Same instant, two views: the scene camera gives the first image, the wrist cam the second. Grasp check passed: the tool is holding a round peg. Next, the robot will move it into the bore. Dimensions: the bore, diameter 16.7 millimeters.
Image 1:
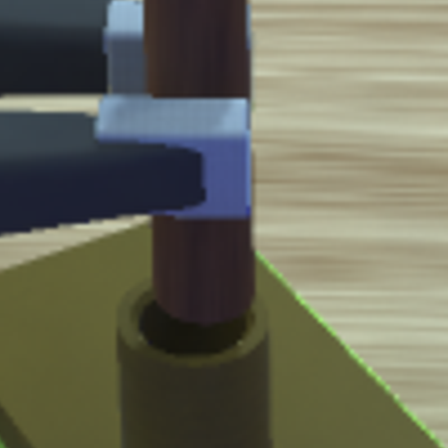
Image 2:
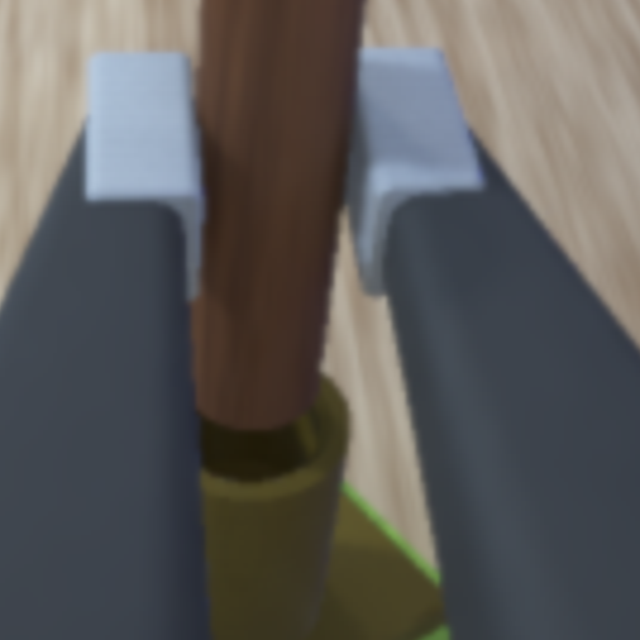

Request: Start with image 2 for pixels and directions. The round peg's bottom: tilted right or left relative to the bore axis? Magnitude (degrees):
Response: 0.0°
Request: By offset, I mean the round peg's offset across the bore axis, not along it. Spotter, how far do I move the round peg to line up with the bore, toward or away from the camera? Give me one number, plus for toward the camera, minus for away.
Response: +2 mm
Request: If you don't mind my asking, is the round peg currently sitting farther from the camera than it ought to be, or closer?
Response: farther
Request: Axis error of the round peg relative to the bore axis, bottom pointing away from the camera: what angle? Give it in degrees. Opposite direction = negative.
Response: 0.0
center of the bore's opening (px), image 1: x=192, y=317
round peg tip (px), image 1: x=204, y=292
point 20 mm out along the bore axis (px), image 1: x=188, y=210
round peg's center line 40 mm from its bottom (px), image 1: x=197, y=73
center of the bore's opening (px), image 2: x=248, y=420
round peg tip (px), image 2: x=251, y=379
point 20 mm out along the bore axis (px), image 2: x=259, y=300
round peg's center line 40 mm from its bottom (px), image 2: x=275, y=107
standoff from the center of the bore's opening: 5 mm
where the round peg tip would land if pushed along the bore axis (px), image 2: x=249, y=407
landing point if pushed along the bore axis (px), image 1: x=205, y=318
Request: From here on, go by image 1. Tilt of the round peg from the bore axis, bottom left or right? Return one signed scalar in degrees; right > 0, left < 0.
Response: 0.0
